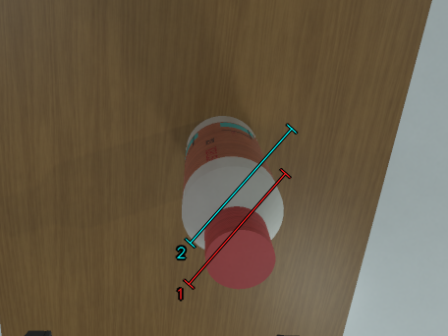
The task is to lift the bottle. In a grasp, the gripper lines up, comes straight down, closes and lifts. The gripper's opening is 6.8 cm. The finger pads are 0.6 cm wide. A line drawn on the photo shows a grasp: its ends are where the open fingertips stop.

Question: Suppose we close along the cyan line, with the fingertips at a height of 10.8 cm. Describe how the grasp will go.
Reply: A finger catches its edge, and pushes it aside.
